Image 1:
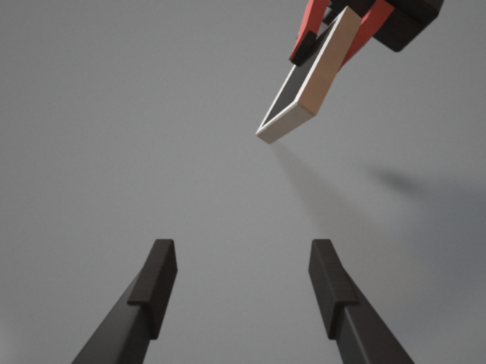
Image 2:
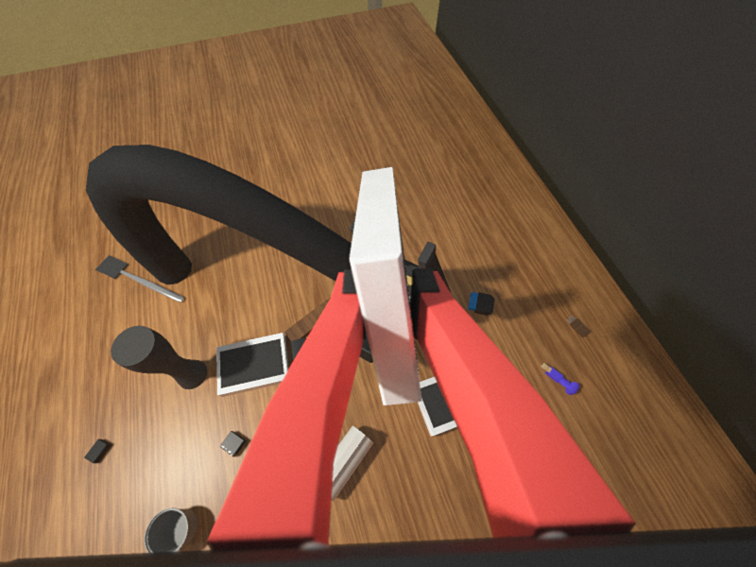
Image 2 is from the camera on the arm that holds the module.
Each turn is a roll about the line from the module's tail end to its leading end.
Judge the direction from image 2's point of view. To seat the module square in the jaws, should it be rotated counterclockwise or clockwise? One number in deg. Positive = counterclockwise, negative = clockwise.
-9
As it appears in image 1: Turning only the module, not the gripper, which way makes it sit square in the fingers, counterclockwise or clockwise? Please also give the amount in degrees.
counterclockwise, 9 deg
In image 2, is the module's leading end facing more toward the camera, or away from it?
away
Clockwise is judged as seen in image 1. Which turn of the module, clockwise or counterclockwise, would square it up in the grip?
counterclockwise
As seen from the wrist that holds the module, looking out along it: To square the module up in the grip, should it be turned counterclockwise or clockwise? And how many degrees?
clockwise, 9 deg
